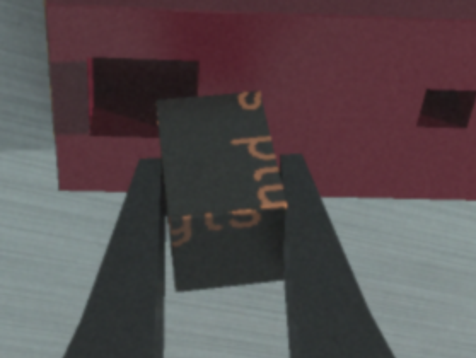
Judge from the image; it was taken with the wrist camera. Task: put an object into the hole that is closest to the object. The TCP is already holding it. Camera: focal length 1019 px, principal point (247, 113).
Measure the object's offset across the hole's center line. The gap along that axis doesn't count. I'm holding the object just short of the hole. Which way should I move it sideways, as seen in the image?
Left.

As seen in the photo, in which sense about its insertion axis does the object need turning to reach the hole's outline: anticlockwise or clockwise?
clockwise

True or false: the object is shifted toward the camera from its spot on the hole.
True

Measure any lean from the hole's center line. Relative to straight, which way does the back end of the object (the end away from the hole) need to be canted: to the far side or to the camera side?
Far side

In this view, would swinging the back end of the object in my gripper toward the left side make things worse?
No

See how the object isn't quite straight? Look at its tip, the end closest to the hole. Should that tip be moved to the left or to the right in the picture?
Right
